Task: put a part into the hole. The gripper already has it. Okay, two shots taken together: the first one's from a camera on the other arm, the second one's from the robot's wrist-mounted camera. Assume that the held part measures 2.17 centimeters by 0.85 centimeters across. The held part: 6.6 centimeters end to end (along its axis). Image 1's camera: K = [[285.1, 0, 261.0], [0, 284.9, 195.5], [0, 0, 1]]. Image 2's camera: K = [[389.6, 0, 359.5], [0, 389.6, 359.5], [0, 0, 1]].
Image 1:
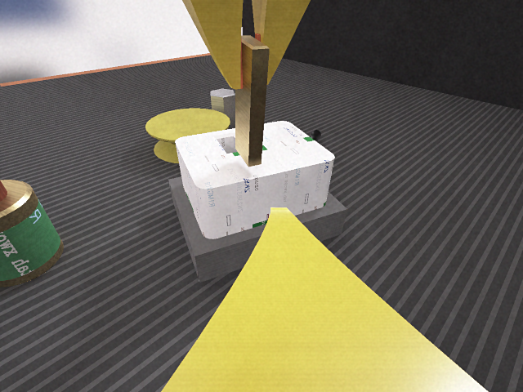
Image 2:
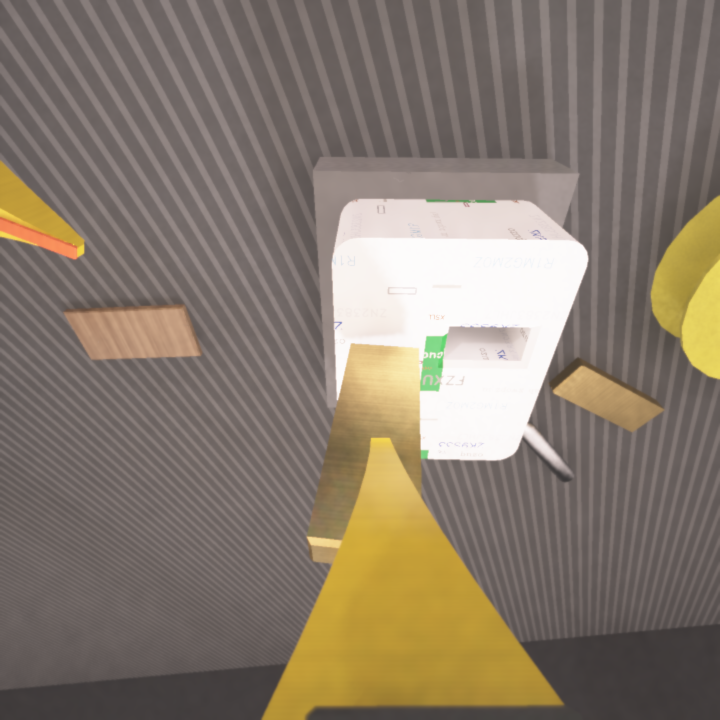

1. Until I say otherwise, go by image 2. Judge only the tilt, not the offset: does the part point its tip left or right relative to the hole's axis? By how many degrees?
right, 5.1°
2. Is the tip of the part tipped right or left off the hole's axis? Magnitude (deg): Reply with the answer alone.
right, 5.1°
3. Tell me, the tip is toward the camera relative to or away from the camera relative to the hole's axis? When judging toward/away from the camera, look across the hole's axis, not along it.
toward
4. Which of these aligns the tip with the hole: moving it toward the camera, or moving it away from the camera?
away
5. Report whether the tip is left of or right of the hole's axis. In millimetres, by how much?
left, 32.9 mm
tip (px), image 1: (247, 157)
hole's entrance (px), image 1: (230, 142)
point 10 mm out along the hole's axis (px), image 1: (229, 129)
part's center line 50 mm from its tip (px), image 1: (250, 74)
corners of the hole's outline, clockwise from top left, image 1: (215, 136), (233, 133), (246, 148), (227, 152)
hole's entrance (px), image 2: (487, 347)
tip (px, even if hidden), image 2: (384, 354)
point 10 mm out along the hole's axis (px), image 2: (495, 366)
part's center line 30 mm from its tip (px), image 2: (377, 422)
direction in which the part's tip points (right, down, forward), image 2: [0.11, -0.61, 0.79]
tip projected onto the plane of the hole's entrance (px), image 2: (383, 344)
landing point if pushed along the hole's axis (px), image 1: (248, 164)
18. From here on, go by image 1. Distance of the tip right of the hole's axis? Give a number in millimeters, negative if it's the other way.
11.2
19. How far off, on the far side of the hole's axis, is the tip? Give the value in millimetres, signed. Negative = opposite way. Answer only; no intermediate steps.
-32.7
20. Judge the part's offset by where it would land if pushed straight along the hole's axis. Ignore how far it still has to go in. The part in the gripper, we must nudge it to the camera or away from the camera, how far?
Away from the camera, 32.7 mm.
